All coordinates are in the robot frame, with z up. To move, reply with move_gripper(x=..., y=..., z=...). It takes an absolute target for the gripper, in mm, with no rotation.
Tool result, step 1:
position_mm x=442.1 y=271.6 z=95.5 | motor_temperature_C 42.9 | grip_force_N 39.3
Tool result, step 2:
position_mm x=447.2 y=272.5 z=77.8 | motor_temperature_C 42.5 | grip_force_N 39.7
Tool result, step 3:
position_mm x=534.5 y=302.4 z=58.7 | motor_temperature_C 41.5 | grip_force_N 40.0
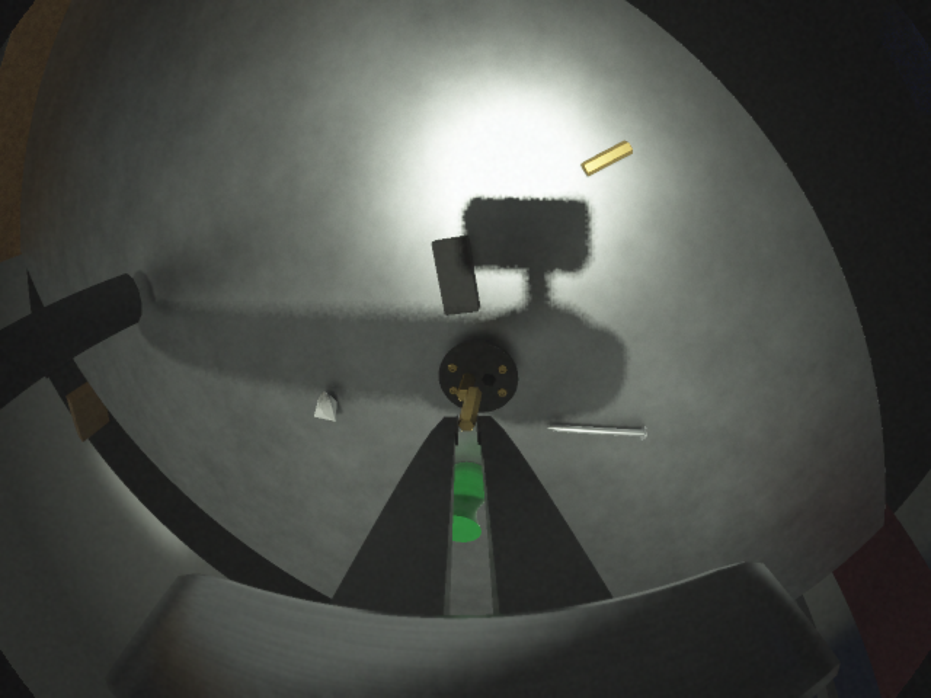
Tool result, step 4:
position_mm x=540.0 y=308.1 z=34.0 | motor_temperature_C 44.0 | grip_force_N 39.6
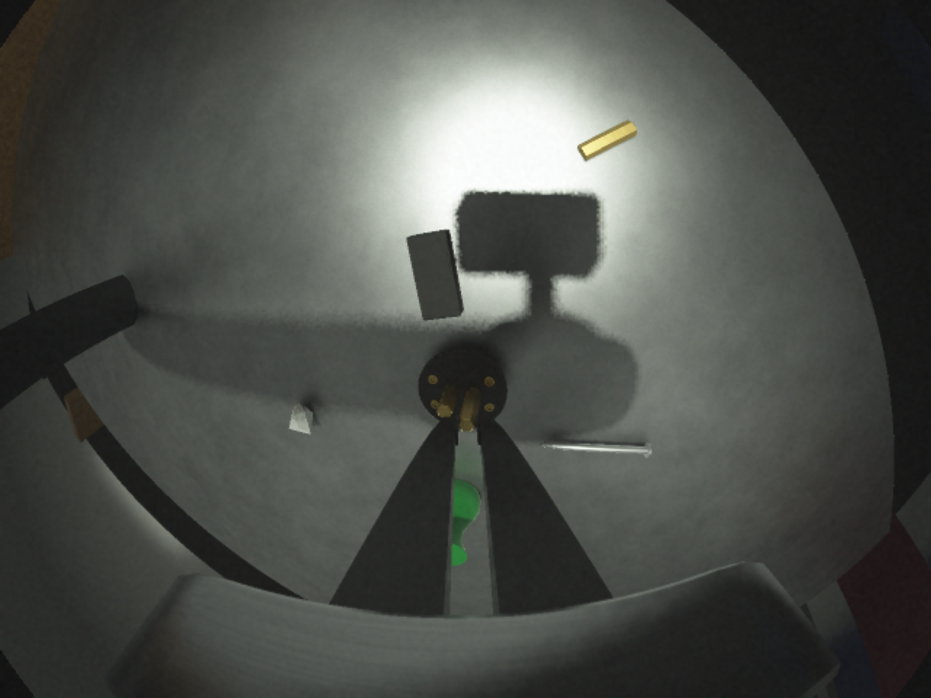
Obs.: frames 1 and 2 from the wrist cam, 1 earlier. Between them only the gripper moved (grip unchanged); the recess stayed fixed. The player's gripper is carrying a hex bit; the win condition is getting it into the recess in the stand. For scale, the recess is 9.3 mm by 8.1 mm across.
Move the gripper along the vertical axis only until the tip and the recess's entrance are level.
move_gripper(x=540.0, y=308.1, z=33.8)
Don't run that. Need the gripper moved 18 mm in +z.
move_gripper(x=540.0, y=308.1, z=52.0)
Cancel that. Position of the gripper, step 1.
x=442.1 y=271.6 z=95.5
